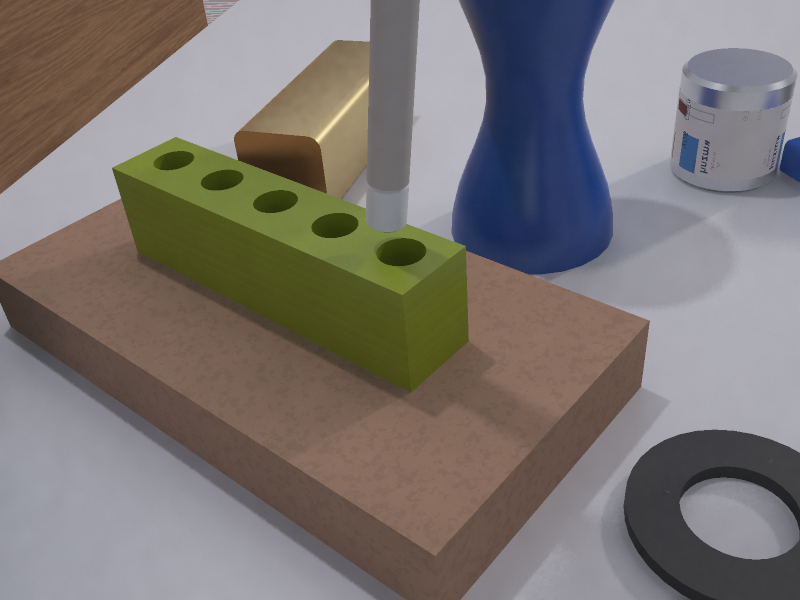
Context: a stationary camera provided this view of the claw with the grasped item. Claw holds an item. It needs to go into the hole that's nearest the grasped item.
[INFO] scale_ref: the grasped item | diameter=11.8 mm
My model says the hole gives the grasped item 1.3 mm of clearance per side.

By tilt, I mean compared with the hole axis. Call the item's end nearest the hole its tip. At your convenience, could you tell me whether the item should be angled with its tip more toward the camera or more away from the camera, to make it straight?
Toward

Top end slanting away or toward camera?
toward

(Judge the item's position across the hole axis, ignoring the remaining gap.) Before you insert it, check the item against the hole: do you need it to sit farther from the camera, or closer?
Closer

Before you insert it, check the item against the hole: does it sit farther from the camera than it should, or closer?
Farther

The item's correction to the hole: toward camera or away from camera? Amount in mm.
Toward camera, 5 mm.

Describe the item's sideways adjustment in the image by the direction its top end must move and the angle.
Left, 6.6°

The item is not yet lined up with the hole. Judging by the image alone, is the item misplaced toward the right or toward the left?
Toward the left

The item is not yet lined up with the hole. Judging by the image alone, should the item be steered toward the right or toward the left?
Toward the right
